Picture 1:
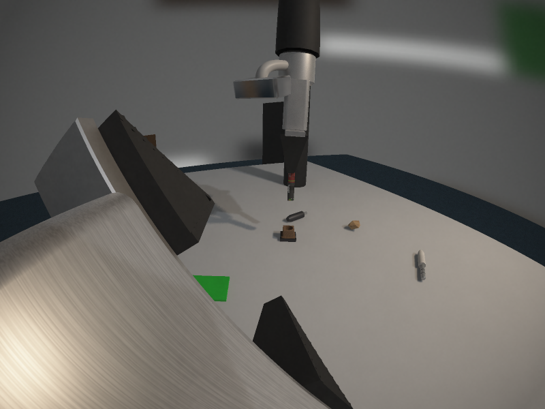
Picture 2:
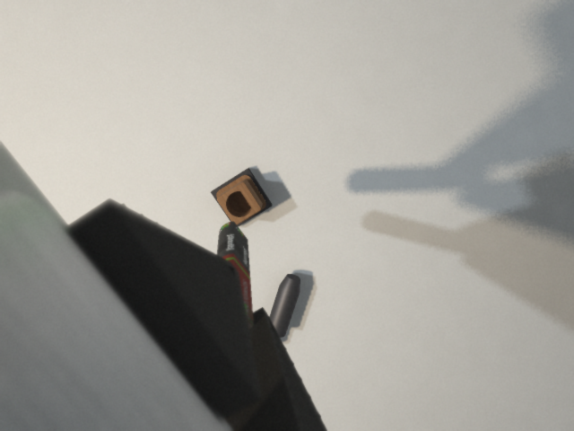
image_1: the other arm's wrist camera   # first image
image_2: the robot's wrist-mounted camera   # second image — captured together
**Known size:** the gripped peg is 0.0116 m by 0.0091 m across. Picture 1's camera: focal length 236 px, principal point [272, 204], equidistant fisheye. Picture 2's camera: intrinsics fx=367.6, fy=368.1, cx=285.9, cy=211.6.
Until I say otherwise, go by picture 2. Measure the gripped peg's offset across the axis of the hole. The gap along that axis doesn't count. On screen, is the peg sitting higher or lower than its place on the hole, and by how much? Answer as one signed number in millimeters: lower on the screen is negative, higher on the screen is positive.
-2.7 mm
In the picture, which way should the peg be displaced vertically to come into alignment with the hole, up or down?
Up
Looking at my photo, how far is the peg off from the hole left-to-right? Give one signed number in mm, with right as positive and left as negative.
+1.8 mm
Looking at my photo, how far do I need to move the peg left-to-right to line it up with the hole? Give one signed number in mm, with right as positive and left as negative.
-1.8 mm
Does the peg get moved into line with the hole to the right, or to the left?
left
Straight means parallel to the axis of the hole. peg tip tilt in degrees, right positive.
-5.5
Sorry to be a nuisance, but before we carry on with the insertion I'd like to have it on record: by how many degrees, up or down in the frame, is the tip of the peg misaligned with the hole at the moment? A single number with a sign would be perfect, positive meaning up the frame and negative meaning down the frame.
+9.2°
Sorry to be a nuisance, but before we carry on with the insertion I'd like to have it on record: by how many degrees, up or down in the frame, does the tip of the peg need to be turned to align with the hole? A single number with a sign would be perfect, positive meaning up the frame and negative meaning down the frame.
-9.2°
